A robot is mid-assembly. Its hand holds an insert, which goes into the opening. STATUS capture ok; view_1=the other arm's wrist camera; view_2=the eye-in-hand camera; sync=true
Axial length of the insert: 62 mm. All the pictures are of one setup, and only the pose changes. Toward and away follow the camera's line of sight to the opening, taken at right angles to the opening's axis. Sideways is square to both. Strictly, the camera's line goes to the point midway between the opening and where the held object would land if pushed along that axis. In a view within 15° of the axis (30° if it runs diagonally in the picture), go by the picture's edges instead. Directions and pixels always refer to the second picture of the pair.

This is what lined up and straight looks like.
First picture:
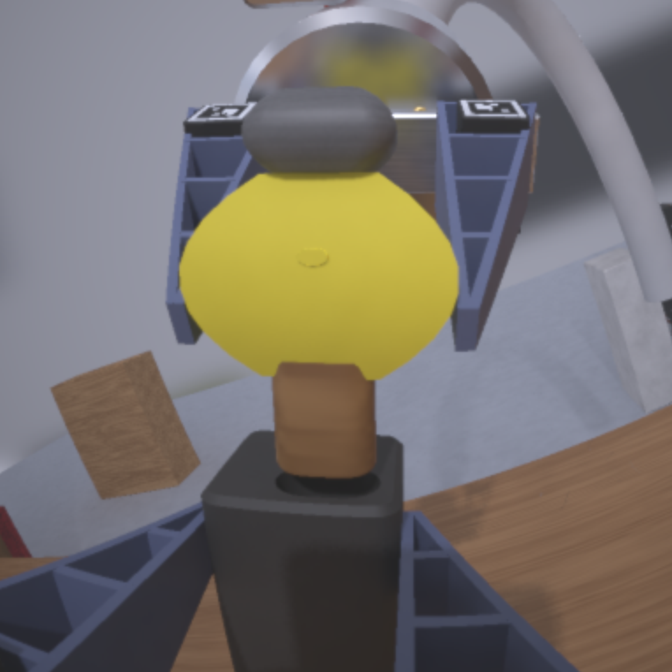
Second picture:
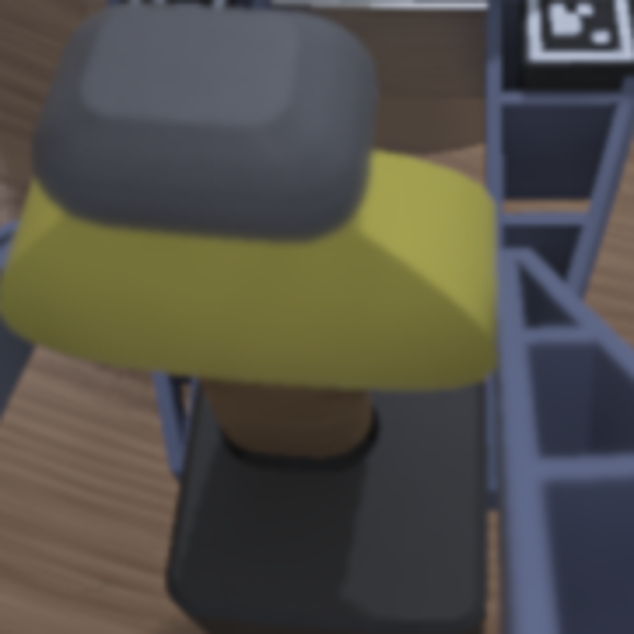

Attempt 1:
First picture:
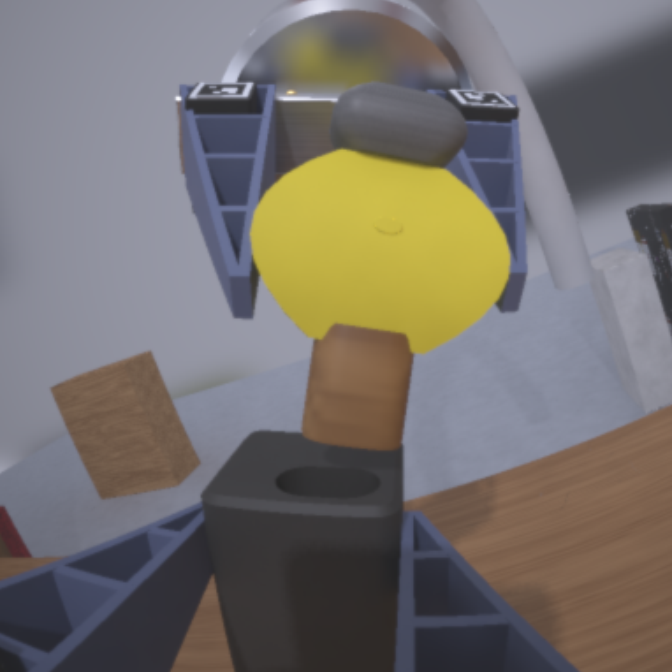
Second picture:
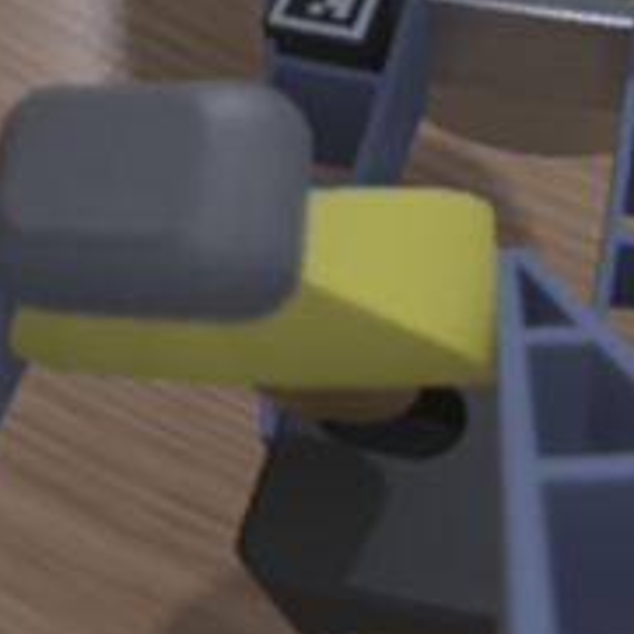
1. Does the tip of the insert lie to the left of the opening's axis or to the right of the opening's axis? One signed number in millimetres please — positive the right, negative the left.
-4
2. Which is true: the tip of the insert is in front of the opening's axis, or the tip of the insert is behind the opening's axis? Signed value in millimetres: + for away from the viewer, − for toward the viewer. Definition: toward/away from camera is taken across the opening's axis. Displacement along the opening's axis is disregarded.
2
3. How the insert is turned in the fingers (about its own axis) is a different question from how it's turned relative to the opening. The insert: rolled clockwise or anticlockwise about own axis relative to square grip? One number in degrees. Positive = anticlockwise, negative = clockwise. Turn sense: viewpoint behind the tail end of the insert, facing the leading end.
1
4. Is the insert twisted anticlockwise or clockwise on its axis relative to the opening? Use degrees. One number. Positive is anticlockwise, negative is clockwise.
11
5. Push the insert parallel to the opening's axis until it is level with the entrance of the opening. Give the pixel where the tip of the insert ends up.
(354, 402)

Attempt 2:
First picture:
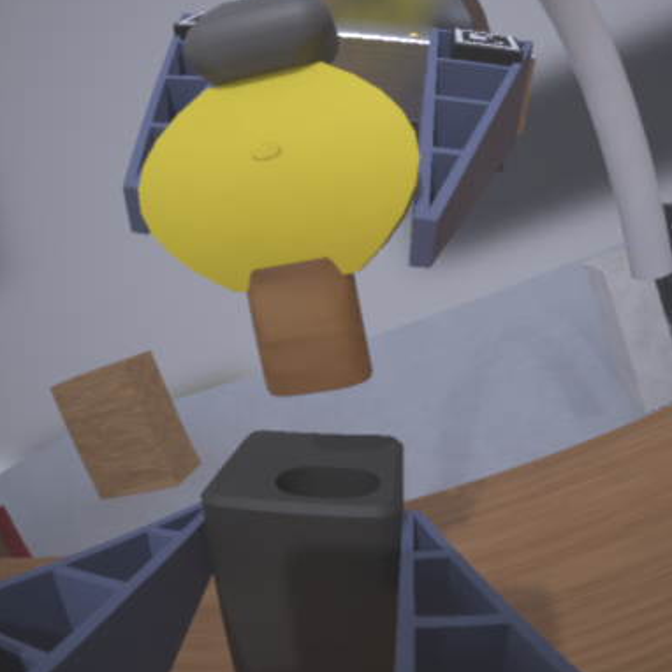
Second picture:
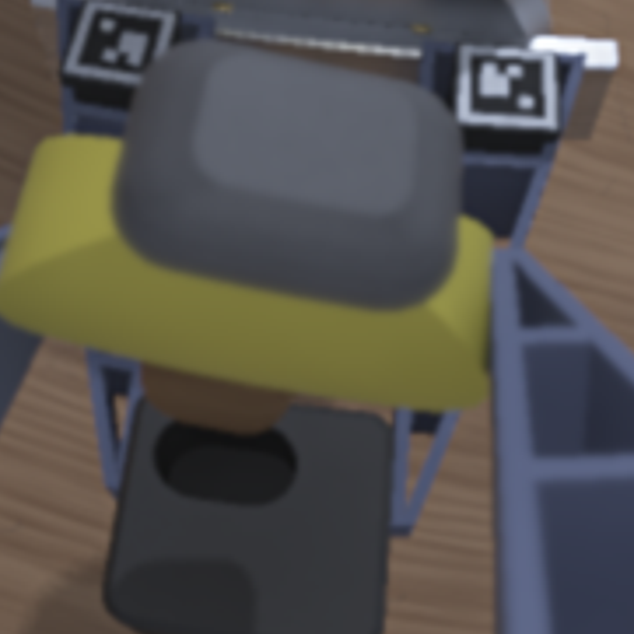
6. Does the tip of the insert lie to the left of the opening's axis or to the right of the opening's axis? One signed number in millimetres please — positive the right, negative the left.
1
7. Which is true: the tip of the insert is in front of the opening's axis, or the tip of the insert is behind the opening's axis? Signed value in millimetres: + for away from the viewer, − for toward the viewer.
4
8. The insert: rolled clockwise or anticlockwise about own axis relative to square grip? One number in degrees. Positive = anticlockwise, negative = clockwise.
-2
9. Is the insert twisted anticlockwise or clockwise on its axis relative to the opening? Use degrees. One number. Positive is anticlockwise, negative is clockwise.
-1
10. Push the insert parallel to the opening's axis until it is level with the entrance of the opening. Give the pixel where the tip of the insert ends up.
(227, 430)

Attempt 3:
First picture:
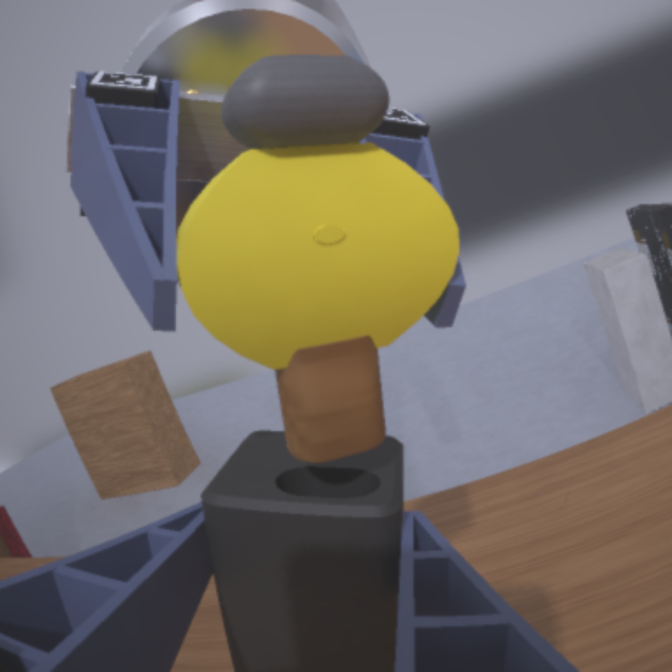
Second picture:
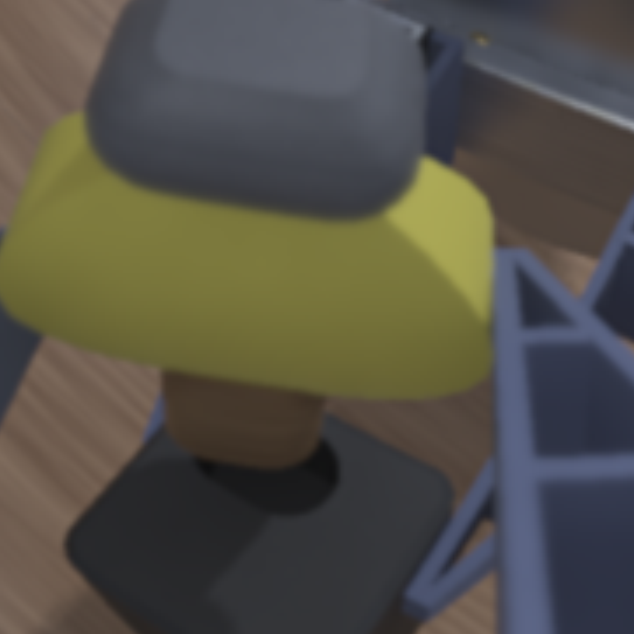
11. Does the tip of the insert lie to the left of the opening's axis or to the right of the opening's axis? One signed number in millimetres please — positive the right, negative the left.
-1
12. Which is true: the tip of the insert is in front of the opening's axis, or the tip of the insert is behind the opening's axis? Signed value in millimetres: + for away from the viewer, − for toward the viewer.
2
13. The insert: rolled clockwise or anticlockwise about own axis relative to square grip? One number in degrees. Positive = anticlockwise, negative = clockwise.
0
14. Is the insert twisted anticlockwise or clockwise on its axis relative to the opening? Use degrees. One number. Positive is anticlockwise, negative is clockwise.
28
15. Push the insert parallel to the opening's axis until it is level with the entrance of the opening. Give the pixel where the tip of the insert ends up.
(249, 448)

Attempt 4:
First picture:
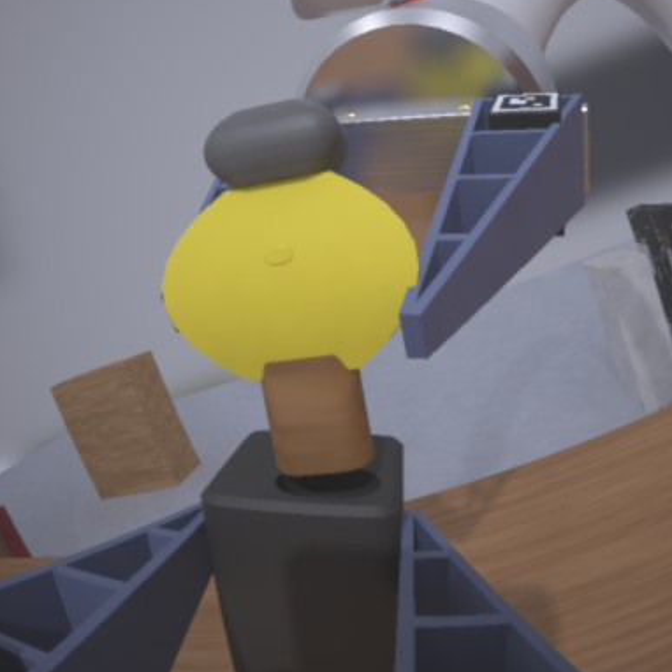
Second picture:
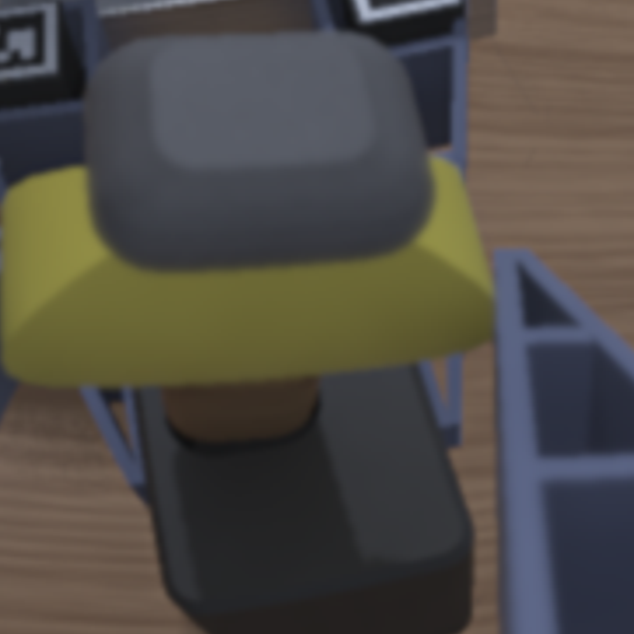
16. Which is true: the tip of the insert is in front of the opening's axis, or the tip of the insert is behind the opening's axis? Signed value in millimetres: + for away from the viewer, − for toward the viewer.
0
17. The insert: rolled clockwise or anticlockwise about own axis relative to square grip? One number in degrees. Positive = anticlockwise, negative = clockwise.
14
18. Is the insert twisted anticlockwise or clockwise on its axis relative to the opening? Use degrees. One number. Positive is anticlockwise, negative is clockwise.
-3
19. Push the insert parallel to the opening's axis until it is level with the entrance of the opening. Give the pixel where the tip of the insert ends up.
(242, 408)

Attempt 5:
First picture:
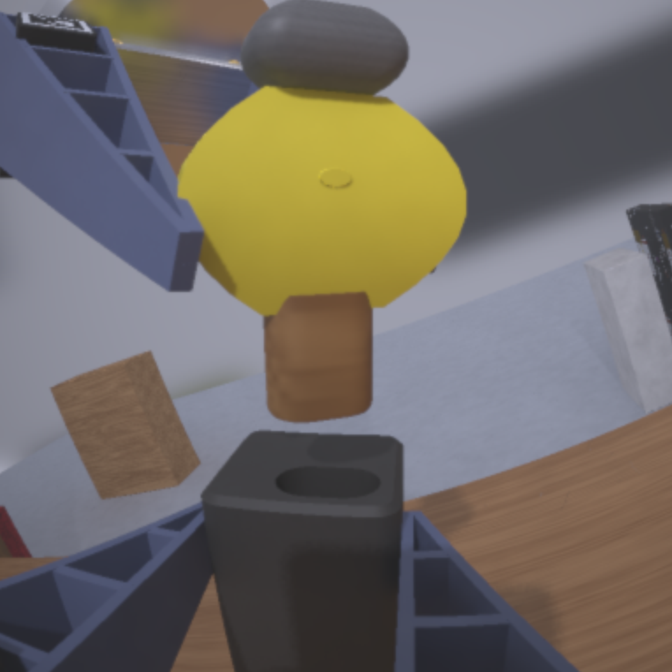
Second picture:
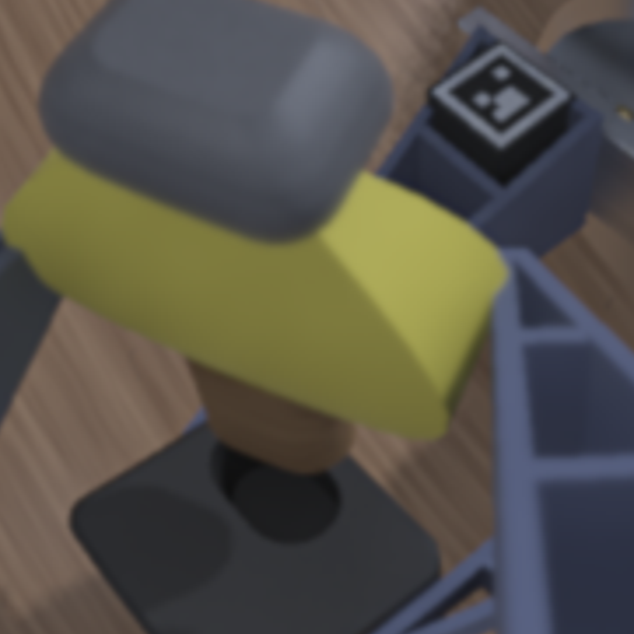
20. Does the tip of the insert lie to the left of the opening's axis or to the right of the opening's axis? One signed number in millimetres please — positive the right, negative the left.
3
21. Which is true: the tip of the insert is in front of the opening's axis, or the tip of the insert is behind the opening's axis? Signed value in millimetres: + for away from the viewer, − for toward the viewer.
1
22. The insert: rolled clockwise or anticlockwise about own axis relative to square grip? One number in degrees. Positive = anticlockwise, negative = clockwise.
-19
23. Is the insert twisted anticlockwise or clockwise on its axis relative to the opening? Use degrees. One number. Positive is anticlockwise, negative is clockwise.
27
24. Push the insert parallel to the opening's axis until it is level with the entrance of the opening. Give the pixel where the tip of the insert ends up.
(297, 465)
